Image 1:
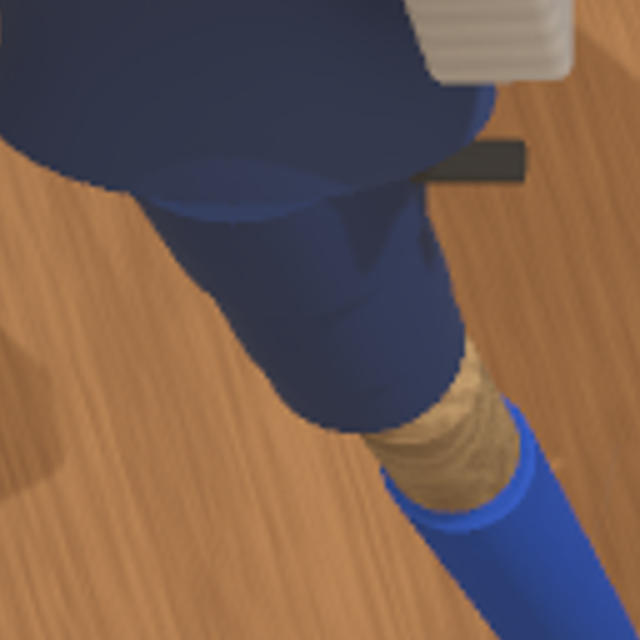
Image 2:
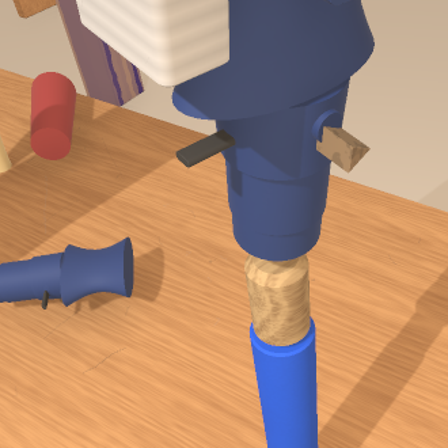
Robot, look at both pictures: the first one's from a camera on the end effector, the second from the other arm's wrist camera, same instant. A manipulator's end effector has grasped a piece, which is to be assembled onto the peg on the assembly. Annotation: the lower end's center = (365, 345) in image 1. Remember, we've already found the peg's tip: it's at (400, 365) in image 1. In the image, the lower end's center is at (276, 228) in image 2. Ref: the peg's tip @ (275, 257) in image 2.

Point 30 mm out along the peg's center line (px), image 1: (308, 219)
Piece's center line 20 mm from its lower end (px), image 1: (303, 218)
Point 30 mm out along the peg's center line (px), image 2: (264, 132)
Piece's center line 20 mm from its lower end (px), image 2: (278, 150)
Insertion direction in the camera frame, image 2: [0.03, 0.69, 0.72]
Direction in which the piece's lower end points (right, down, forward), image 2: [-0.05, 0.62, 0.78]
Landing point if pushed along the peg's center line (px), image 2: (278, 252)
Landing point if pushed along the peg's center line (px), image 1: (384, 373)
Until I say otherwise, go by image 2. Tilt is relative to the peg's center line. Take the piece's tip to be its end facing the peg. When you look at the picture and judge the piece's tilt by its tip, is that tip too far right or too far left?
The tip is too far left.
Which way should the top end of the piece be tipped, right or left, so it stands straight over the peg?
It should be tipped left.
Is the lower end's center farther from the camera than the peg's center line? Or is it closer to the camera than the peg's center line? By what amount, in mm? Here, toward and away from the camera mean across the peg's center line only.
1.5 mm farther
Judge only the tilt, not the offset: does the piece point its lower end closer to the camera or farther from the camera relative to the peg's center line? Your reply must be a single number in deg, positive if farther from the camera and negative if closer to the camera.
6
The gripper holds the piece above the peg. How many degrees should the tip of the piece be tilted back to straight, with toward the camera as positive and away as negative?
+6°
